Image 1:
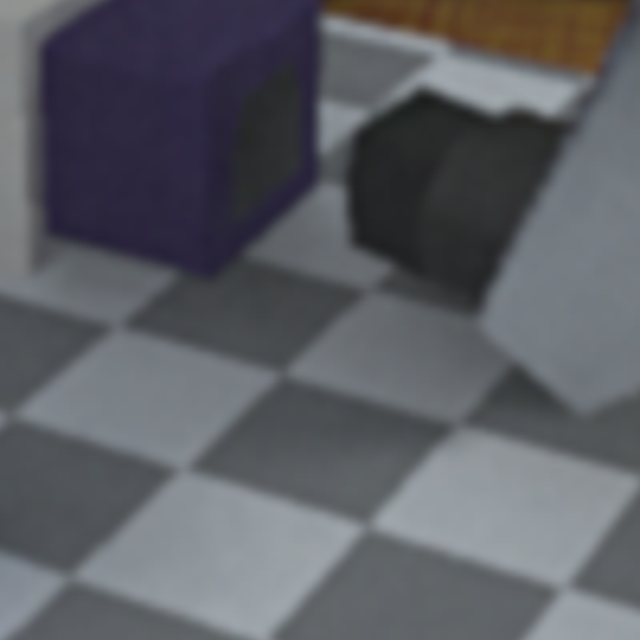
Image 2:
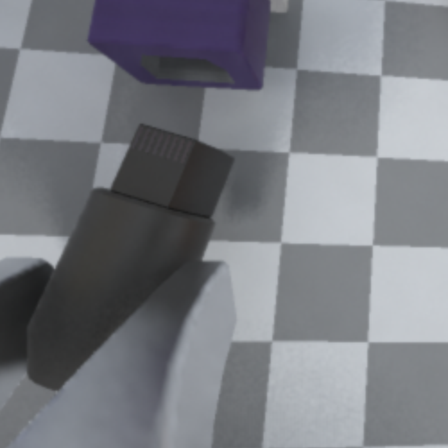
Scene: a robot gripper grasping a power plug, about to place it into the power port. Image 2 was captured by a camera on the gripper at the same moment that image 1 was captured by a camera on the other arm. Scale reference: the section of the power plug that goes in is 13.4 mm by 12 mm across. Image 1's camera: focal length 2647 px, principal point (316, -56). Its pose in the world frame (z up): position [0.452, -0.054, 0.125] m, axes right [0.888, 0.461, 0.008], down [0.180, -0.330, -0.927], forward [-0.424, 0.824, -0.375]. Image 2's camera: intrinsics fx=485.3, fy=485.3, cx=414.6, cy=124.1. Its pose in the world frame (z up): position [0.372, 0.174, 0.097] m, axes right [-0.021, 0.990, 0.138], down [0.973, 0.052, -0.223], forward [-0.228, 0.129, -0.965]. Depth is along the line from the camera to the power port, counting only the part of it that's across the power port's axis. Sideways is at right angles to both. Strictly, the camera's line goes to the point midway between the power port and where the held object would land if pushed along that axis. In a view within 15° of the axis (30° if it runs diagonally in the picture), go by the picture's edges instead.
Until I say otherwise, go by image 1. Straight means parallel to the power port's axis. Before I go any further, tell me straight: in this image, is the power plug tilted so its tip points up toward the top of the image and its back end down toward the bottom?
Yes
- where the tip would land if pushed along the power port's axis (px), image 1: (275, 131)
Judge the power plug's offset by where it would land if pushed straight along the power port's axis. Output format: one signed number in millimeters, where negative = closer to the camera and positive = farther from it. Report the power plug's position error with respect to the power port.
1.2
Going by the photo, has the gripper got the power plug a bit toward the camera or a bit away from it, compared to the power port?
A bit away from the camera, 1.2 mm.
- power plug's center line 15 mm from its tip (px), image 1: (516, 211)
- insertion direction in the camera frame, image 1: [-0.89, -0.18, 0.42]
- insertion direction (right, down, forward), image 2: [0.02, -0.97, 0.23]
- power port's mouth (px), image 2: (185, 69)
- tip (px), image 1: (390, 159)
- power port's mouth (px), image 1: (268, 136)
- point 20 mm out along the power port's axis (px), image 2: (170, 186)
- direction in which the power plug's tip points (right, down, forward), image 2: [0.28, -0.93, 0.25]
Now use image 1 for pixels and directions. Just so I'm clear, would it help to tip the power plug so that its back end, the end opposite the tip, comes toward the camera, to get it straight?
No
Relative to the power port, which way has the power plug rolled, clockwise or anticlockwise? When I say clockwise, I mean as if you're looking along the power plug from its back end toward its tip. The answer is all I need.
anticlockwise
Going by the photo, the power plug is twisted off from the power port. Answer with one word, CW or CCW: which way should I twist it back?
CW
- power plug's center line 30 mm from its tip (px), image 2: (106, 325)
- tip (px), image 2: (185, 139)
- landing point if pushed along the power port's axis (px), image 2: (194, 70)
